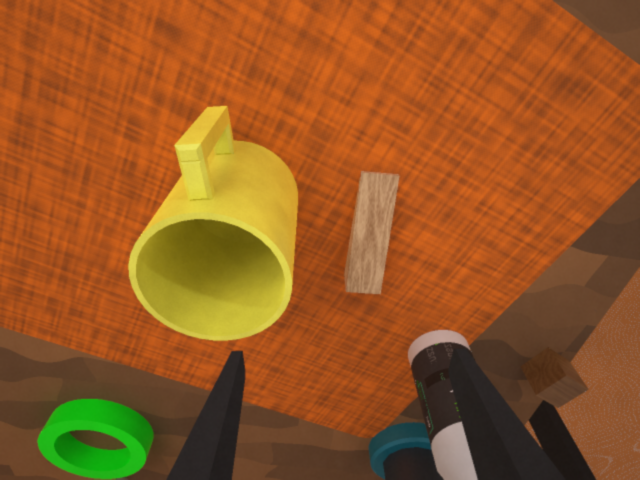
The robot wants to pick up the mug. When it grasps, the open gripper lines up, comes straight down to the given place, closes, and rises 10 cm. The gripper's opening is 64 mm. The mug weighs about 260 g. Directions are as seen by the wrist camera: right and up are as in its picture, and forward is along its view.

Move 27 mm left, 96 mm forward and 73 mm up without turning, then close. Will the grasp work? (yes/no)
no

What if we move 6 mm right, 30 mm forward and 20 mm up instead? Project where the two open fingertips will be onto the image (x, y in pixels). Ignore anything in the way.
(275, 286) and (441, 284)

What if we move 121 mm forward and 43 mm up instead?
(281, 230) and (386, 230)

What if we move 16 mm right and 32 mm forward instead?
(301, 336) and (465, 335)
